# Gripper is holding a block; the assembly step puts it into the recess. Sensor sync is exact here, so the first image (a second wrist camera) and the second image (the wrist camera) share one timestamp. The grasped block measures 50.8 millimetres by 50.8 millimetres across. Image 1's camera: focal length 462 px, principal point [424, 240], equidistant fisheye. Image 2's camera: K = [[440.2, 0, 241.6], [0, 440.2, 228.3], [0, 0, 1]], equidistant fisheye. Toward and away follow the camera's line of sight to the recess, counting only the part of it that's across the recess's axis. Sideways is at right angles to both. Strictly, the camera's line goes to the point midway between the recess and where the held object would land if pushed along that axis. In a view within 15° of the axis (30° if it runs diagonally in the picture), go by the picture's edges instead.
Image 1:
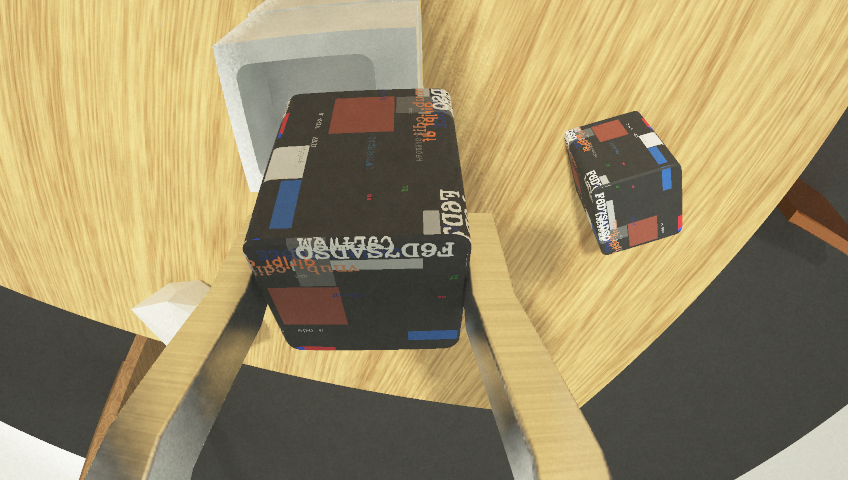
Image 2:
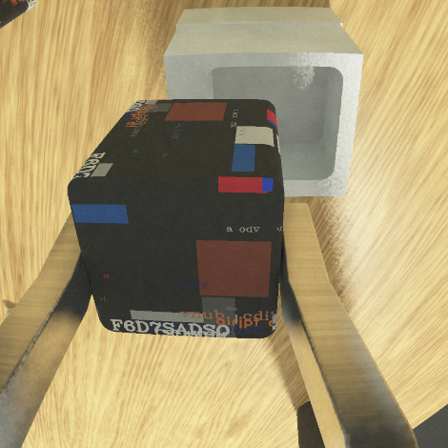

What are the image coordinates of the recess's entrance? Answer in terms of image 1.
[310, 122]
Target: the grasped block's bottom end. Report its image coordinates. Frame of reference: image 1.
[373, 153]
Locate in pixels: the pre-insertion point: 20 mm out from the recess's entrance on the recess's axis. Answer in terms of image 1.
[299, 147]
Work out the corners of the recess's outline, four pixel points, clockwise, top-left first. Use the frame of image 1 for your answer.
[233, 65], [373, 53], [383, 176], [261, 181]
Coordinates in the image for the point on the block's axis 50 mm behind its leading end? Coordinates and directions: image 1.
[365, 273]
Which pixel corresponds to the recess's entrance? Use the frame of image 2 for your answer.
[274, 127]
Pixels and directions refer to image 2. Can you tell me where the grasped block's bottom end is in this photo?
[203, 165]
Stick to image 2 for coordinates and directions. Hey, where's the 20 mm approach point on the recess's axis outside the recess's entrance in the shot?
[277, 152]
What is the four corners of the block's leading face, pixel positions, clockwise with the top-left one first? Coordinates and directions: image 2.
[131, 102], [273, 101], [268, 222], [145, 220]
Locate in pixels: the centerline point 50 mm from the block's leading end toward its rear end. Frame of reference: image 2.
[183, 245]
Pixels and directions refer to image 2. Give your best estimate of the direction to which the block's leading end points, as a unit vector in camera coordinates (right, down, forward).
[0.03, -0.55, 0.83]
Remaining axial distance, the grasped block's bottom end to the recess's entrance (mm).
27.1 mm
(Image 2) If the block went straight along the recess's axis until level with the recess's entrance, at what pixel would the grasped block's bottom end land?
[208, 129]
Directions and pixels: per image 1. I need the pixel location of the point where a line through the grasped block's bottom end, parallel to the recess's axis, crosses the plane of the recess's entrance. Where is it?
[379, 117]
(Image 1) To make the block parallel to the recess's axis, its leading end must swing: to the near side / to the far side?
far side
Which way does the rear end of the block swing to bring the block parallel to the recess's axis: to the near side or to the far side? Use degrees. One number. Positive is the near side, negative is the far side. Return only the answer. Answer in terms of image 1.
6
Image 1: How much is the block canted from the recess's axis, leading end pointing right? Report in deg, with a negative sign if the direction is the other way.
-4
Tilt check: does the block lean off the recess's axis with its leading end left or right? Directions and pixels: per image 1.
left
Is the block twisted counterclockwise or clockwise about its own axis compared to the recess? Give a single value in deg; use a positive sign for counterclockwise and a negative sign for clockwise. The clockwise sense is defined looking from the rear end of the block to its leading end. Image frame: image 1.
-1
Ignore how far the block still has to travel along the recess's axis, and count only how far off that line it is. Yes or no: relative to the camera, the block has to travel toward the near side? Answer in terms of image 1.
No
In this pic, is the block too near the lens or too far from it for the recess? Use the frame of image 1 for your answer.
Too near
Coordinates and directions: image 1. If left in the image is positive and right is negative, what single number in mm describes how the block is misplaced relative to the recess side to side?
-25.1 mm
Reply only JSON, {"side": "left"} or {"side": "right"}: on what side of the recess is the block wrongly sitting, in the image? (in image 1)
{"side": "right"}
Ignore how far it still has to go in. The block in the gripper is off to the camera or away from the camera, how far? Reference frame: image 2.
Away from the camera, 1.3 mm.
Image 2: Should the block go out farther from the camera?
No
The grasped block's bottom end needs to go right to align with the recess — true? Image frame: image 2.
yes
